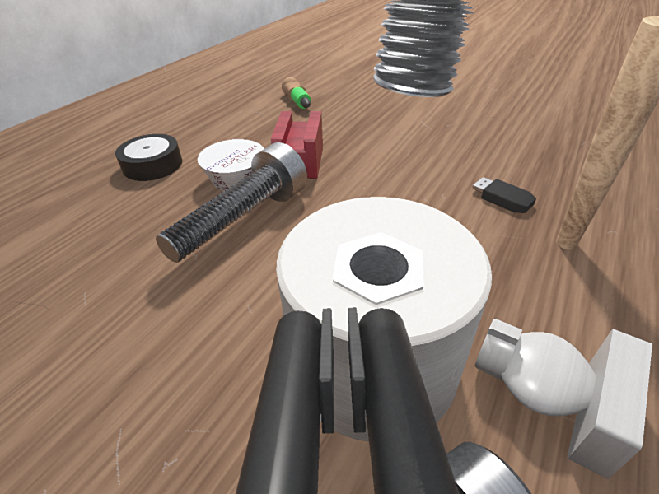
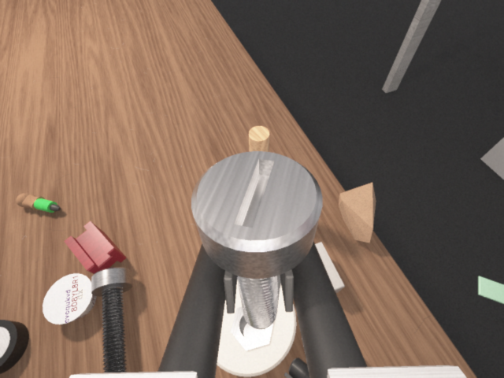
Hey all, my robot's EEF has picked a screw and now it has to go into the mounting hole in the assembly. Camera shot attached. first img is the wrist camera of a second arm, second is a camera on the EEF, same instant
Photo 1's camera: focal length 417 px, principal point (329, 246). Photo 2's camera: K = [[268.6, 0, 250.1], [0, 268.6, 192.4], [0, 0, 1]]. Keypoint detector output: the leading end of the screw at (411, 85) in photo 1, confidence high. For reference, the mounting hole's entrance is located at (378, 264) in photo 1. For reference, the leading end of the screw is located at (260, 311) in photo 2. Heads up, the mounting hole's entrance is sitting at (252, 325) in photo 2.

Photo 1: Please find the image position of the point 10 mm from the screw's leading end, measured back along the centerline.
(421, 40)

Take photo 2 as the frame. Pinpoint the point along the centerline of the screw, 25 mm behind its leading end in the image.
(259, 295)

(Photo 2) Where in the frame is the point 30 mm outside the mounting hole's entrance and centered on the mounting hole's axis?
(251, 320)

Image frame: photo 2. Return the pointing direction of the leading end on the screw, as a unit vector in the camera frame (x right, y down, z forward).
[0.04, 0.66, 0.75]

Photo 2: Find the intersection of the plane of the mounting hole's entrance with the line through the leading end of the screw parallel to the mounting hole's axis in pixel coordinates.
(260, 324)

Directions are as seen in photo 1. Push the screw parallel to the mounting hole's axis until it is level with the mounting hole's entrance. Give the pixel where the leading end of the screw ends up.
(392, 273)

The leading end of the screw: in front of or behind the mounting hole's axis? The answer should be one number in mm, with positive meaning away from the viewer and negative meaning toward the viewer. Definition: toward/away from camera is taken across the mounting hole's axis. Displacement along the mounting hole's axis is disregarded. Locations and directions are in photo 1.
-4

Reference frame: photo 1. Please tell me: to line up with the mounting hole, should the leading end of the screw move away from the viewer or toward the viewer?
Away

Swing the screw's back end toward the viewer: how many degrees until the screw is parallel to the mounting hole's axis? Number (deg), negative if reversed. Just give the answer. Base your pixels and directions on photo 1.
7

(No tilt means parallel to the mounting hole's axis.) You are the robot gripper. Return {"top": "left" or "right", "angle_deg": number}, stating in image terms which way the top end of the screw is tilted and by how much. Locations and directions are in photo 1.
{"top": "right", "angle_deg": 6}

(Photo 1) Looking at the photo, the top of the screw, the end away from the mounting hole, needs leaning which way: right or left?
left

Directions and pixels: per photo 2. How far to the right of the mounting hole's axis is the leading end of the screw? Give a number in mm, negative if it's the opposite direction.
6
